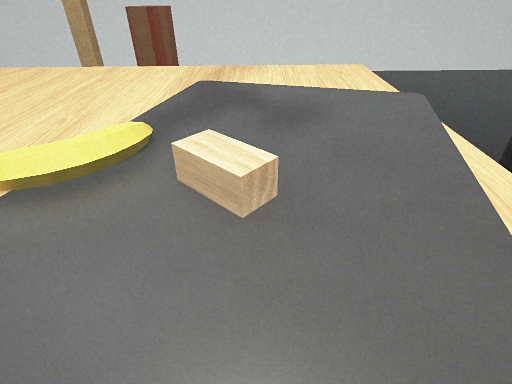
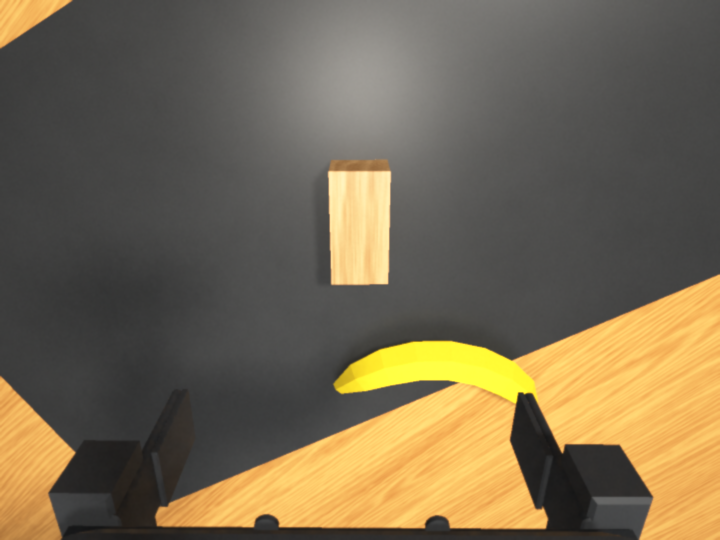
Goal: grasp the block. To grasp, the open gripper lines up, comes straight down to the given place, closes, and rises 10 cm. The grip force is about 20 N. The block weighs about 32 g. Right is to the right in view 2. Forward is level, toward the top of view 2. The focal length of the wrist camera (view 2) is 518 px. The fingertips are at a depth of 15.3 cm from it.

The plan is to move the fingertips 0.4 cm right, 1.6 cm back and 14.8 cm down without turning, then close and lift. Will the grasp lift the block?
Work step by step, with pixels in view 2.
Open fingertips: (279, 262) and (445, 264)
Their height above the table: 1.5 cm
Way in: clear.
The fingers overlap it by 1.3 cm from their tips.
Width at the pads: 3.1 cm
Once gripped, the pads press on it head-on.
Weight: about 32 g
Center of mass: (359, 222), 2.6 cm horizontally from the middle of where it's gripped
The pads can hold that.
Answer: Yes
